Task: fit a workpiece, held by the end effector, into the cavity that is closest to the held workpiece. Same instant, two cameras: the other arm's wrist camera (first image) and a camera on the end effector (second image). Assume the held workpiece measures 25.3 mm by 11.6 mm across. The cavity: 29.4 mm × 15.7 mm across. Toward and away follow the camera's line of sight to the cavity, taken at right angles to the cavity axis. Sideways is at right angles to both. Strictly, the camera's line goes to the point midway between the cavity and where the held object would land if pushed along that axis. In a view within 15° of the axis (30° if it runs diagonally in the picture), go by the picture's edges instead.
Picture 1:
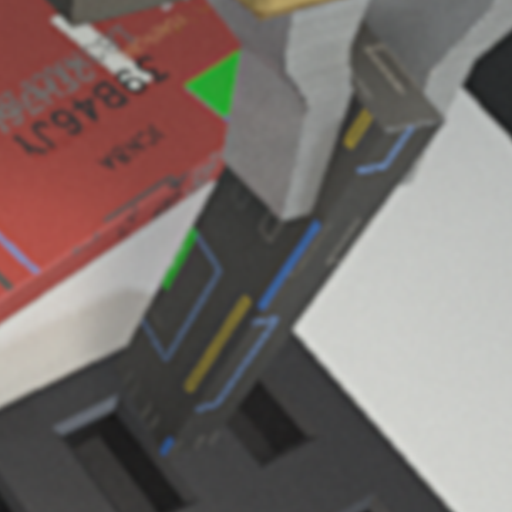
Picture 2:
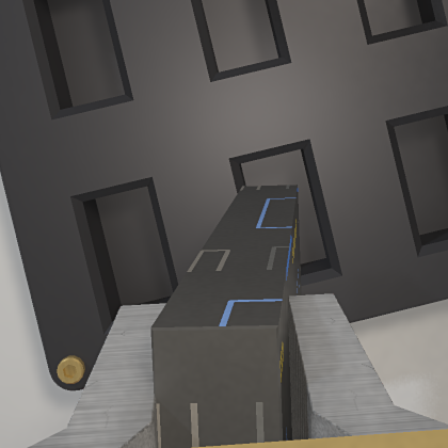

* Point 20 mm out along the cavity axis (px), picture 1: (152, 420)
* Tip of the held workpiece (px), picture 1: (160, 406)
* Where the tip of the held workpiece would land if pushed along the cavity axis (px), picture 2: (270, 231)
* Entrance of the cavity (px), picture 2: (285, 217)
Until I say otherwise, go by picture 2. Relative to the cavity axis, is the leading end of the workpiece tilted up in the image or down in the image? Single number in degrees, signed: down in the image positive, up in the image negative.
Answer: -3
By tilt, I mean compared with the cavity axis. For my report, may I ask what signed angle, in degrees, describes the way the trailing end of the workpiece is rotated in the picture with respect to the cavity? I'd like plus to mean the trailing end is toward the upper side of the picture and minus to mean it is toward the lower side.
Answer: -3°
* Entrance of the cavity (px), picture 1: (125, 463)
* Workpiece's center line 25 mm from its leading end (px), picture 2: (264, 276)
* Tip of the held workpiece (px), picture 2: (272, 245)
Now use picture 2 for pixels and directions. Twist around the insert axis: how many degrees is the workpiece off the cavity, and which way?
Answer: 11°, clockwise
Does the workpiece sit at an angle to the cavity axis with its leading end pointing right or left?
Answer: Right
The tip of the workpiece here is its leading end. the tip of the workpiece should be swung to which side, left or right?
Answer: left
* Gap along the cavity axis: 19.2 mm
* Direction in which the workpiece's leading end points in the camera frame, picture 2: [0.05, -0.07, 1.00]
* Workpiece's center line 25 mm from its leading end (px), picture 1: (205, 334)
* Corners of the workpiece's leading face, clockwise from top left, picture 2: (242, 186), (297, 184), (301, 303), (247, 304)
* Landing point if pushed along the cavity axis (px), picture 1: (133, 448)
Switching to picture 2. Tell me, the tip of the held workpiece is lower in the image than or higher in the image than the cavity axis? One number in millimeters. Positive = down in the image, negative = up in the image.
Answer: +3.3
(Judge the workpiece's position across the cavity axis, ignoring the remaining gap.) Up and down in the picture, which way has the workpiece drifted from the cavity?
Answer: Down
